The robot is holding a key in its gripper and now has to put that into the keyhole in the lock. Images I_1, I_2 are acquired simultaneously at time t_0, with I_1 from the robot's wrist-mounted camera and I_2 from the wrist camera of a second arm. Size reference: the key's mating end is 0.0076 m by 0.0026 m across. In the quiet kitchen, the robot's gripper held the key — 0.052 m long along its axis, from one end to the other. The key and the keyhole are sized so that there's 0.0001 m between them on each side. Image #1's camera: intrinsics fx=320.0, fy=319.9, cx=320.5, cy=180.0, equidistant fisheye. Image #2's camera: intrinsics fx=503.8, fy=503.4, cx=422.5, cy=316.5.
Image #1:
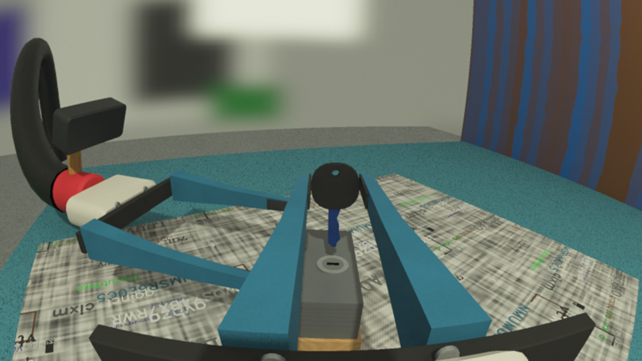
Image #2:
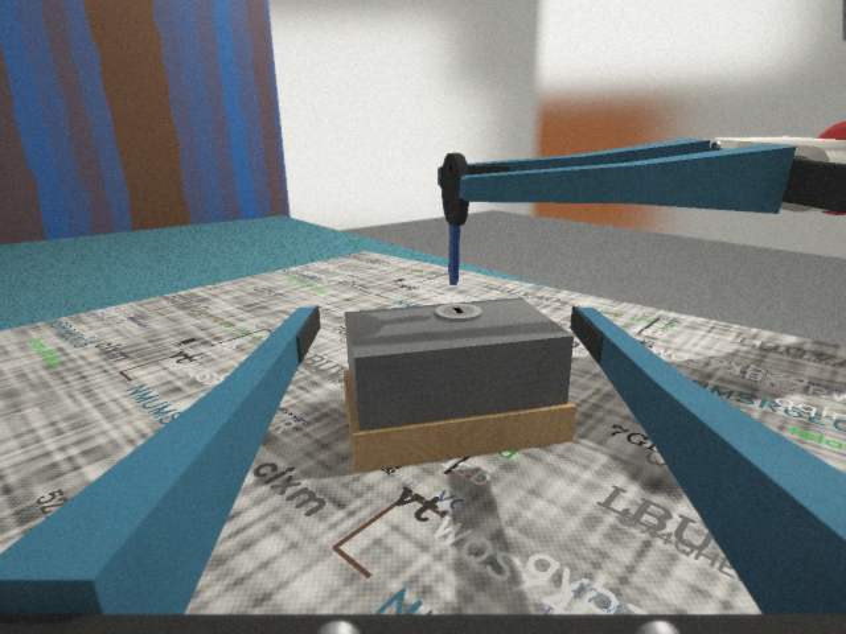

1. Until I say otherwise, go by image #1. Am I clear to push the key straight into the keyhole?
No. Tilt the key's top 3 deg right, pivoting on its tip. Shift the key 2 mm towards the camera. Then guide it straight in.

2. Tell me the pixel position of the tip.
x=334, y=245

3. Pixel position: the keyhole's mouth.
x=332, y=263

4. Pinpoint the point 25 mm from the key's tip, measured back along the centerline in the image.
x=334, y=208

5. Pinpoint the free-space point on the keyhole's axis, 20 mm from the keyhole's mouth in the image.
x=335, y=235

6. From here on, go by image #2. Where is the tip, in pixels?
x=453, y=284

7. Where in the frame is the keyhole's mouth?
x=458, y=310

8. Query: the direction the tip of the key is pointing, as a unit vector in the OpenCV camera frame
[0.01, 0.92, 0.38]

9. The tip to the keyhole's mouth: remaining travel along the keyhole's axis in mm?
12 mm

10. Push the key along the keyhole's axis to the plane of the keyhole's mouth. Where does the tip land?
x=452, y=310

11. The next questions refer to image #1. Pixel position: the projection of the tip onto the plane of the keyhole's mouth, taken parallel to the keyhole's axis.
x=332, y=261

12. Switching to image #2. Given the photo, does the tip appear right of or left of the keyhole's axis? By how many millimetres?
2 mm left
